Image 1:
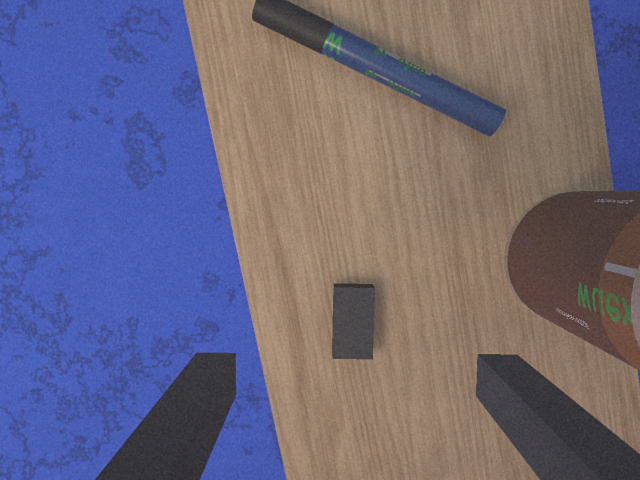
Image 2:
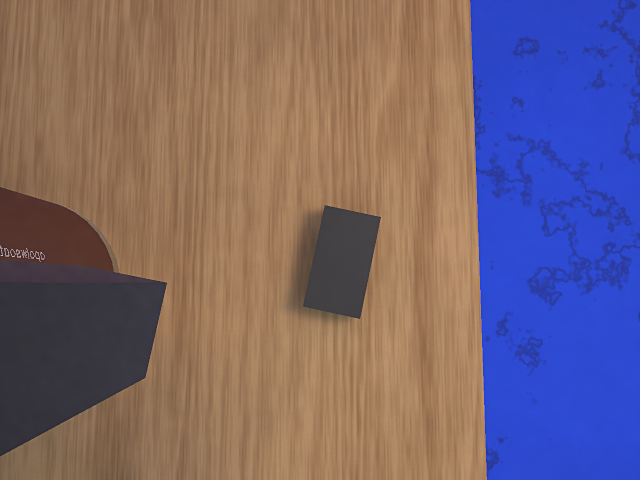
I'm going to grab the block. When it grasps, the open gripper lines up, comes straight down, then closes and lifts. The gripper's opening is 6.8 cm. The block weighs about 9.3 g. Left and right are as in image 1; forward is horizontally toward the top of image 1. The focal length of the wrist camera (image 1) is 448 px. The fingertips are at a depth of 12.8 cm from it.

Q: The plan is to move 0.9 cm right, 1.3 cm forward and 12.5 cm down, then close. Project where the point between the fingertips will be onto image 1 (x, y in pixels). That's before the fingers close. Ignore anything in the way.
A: (354, 262)

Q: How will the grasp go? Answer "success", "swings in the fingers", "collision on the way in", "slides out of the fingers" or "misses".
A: misses
